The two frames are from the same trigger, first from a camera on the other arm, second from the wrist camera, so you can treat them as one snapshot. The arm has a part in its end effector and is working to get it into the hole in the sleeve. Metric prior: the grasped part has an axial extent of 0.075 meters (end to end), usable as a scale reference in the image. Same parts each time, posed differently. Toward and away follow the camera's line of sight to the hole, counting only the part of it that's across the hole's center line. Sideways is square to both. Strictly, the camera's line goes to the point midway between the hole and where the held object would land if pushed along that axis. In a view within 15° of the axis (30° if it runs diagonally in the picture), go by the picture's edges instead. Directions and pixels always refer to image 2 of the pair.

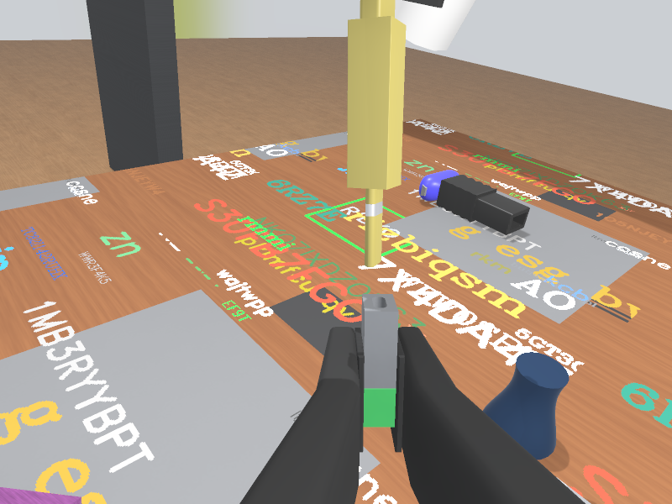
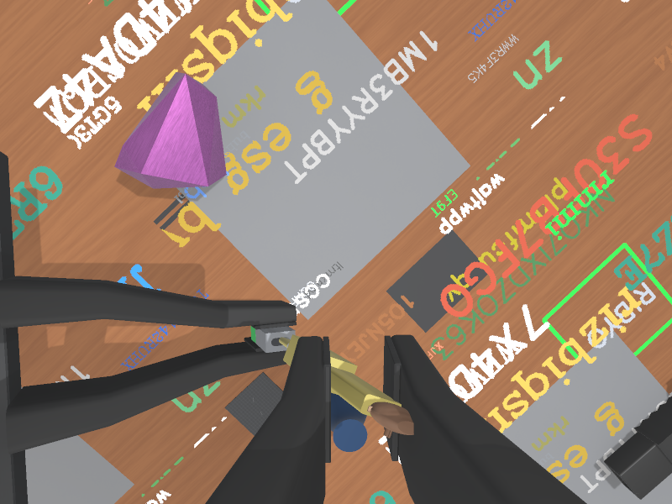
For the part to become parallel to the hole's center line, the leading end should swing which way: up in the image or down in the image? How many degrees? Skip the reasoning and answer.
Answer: 0°

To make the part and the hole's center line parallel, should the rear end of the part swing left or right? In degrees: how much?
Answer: 0°

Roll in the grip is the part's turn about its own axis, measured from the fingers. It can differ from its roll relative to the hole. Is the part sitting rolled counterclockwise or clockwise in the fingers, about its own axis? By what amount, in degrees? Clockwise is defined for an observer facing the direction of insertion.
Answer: clockwise, 22°

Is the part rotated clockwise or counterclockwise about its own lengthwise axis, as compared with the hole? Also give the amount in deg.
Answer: clockwise, 24°

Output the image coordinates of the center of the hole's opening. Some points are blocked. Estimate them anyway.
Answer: [280, 341]

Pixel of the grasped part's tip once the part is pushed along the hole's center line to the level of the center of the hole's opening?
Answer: [280, 337]

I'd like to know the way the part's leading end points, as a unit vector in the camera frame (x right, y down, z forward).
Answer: [-0.36, -0.02, 0.93]

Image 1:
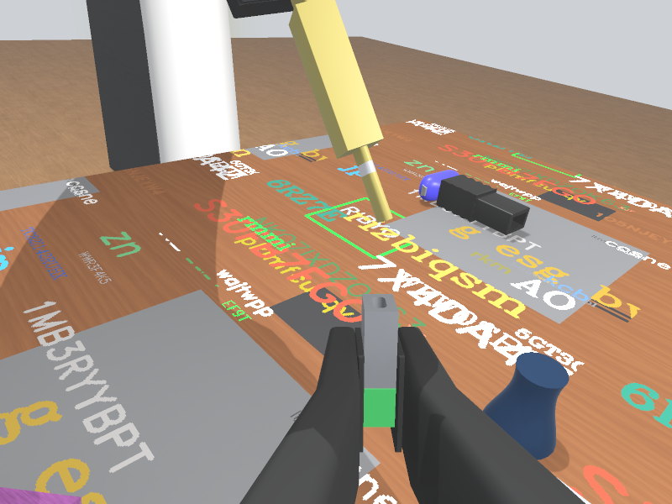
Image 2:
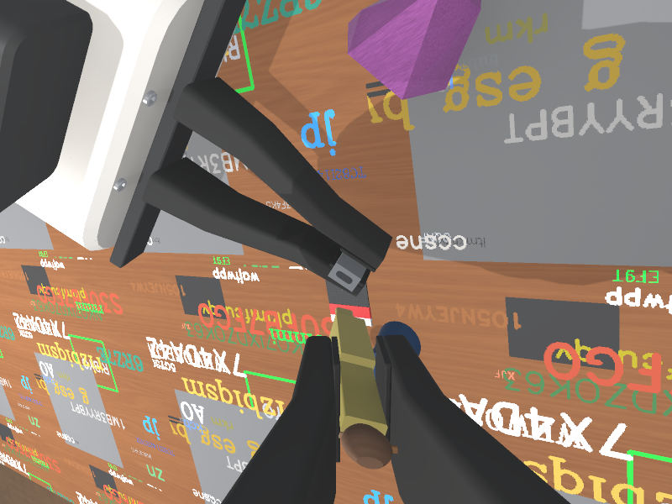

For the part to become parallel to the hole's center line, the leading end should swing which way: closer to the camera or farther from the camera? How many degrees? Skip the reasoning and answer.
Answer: closer, 19°

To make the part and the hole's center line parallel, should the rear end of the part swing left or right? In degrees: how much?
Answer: left, 11°

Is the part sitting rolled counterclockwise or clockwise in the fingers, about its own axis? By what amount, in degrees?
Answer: clockwise, 16°

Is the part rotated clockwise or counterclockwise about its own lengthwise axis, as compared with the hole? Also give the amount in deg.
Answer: counterclockwise, 16°

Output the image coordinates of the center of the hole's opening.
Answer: [344, 277]

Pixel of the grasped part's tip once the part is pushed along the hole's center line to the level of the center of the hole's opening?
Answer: [355, 288]

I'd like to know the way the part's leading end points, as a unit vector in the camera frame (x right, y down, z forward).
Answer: [-0.04, -0.21, 0.98]
